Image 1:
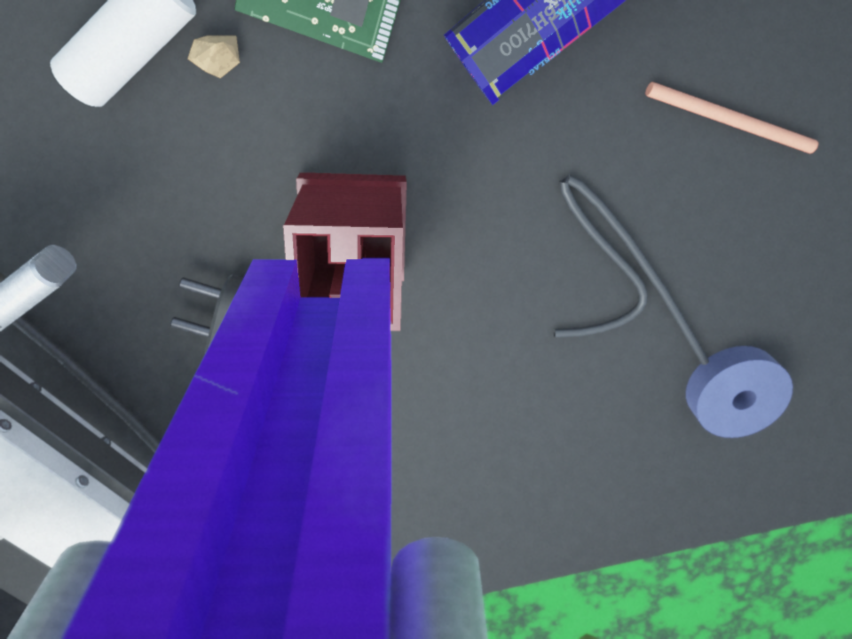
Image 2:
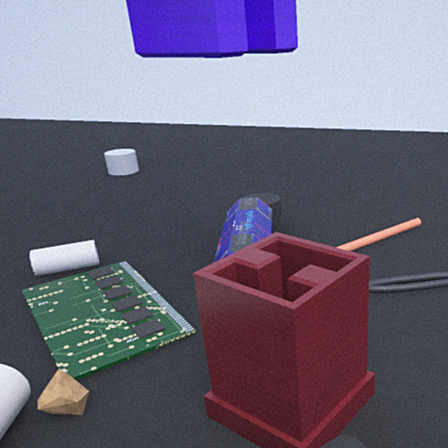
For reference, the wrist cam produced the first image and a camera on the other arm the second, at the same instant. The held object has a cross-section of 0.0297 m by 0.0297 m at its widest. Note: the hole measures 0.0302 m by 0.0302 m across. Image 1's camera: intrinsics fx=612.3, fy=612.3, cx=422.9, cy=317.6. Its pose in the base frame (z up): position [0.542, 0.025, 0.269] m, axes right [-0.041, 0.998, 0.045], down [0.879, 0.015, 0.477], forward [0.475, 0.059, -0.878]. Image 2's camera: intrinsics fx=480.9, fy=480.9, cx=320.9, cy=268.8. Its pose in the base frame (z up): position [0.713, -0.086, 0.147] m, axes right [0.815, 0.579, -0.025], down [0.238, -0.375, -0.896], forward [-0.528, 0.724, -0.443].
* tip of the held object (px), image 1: (326, 316)
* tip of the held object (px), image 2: (219, 55)

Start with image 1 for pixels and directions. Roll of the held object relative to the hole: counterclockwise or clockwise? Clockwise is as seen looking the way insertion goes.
counterclockwise
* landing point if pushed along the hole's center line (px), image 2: (240, 251)

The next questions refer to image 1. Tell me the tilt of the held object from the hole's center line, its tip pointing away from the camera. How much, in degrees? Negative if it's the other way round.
0
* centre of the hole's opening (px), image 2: (283, 264)
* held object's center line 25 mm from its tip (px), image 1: (314, 376)
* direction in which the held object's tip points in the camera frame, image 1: [-0.05, -0.48, 0.88]
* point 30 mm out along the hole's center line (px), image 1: (337, 325)
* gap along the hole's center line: 56.6 mm
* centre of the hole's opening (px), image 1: (344, 280)
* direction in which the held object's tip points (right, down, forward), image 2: [0.03, 0.90, 0.44]

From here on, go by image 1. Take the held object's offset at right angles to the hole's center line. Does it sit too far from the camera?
No.

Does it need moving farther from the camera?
Yes.

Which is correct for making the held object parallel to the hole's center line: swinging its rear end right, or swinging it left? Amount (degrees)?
0°
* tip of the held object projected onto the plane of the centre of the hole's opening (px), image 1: (343, 230)
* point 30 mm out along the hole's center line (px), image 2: (276, 163)
